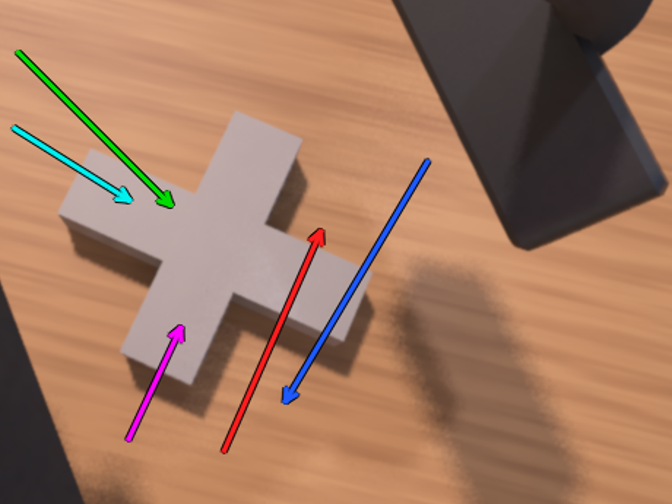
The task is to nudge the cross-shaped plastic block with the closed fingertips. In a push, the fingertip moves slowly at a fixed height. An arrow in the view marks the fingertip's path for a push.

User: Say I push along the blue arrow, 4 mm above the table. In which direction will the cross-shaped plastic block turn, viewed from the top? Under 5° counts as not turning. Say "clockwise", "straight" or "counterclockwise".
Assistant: clockwise
